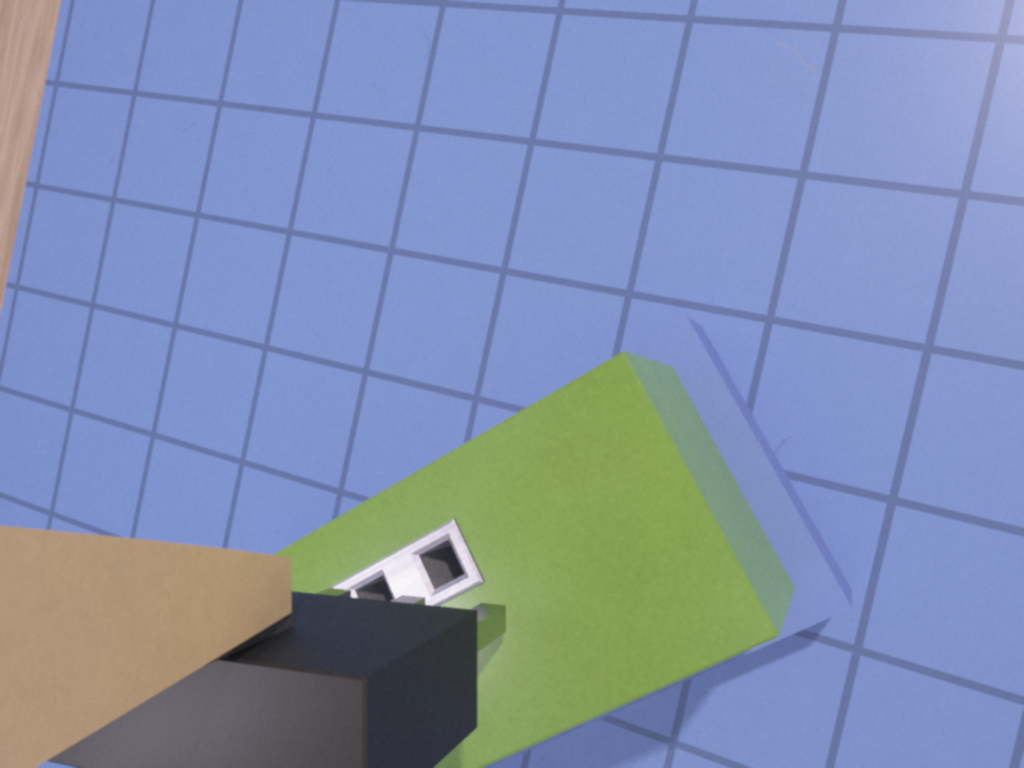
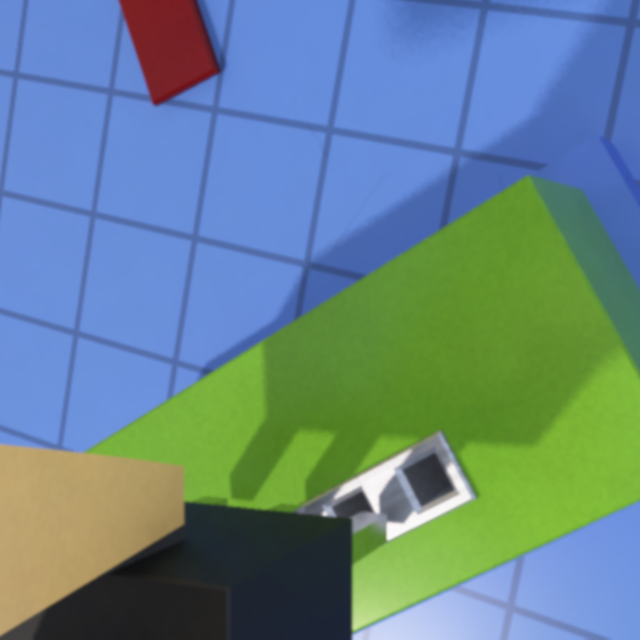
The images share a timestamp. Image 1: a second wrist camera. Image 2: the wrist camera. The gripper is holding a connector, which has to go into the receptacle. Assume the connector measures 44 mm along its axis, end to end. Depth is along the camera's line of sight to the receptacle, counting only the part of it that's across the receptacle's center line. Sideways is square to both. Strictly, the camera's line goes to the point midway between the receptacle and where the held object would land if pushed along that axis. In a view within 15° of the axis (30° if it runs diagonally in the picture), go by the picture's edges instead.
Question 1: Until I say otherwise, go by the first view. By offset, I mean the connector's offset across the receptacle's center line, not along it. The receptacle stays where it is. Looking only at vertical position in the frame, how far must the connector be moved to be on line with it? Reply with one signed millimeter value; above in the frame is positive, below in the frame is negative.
+3.2 mm
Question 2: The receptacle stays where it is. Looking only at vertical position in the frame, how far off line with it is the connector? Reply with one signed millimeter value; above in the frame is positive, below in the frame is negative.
-3.2 mm
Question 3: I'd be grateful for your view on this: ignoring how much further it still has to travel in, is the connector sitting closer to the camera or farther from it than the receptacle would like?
closer
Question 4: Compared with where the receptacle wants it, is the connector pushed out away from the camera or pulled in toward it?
Pulled in
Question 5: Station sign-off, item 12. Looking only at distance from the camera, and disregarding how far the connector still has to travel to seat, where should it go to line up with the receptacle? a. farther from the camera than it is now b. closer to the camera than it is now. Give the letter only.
a
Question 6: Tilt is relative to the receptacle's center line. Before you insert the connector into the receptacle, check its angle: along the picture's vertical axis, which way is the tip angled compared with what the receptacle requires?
Up
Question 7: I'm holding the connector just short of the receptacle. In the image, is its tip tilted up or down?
Up
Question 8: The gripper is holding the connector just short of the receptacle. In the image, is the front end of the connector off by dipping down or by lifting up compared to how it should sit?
up
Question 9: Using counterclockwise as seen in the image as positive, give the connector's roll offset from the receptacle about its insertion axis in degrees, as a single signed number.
-29
